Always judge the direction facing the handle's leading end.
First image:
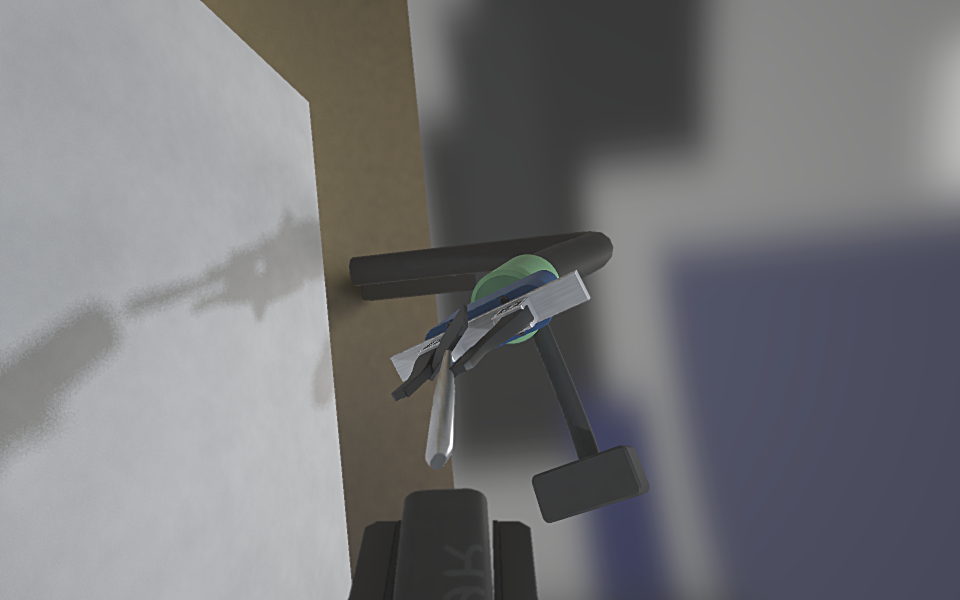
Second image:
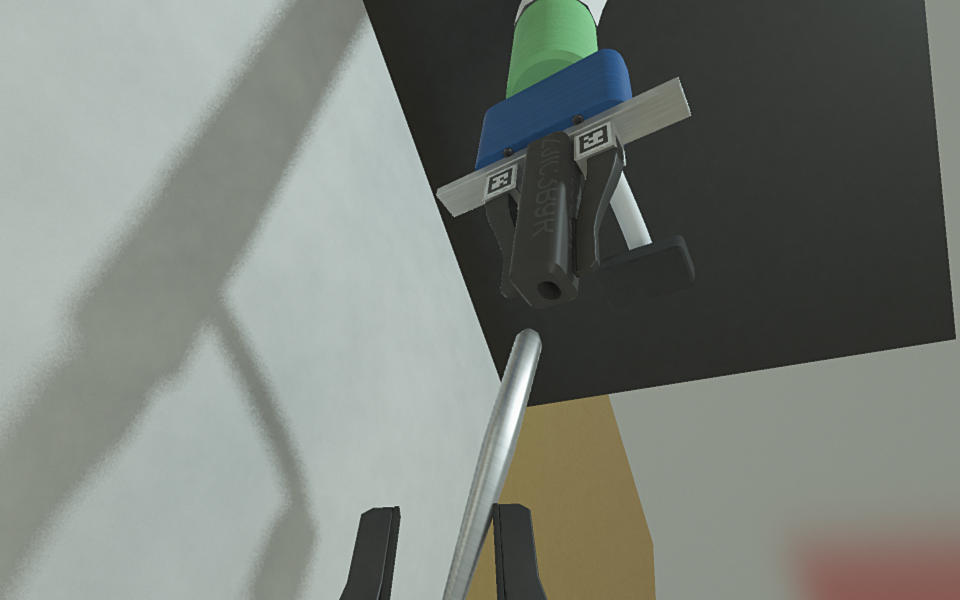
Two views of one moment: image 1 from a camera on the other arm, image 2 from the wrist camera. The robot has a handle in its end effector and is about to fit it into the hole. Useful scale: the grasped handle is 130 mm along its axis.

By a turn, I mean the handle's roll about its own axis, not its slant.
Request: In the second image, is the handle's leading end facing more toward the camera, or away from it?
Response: away
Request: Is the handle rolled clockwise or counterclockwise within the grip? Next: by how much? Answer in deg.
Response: counterclockwise, 28°
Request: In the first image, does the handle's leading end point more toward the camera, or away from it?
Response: toward
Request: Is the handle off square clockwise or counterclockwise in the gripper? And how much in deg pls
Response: counterclockwise, 28°
